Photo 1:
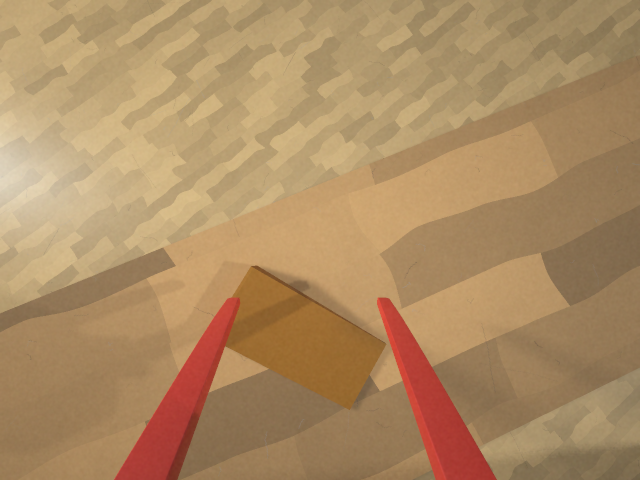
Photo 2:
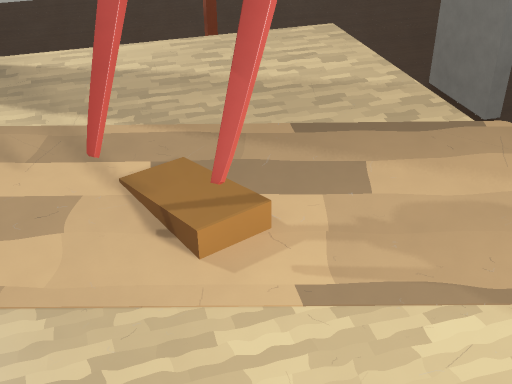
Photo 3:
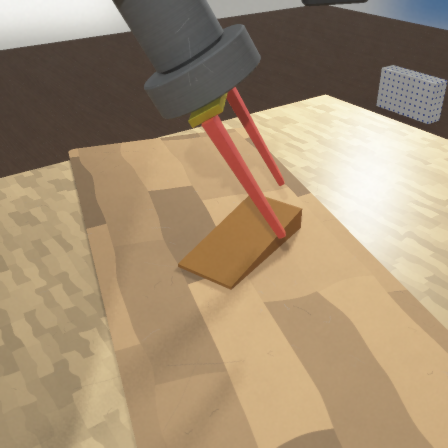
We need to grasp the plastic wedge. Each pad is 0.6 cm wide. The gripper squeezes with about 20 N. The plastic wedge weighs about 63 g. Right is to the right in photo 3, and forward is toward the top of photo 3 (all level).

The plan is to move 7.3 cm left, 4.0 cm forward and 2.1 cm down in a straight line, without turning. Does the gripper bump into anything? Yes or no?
No
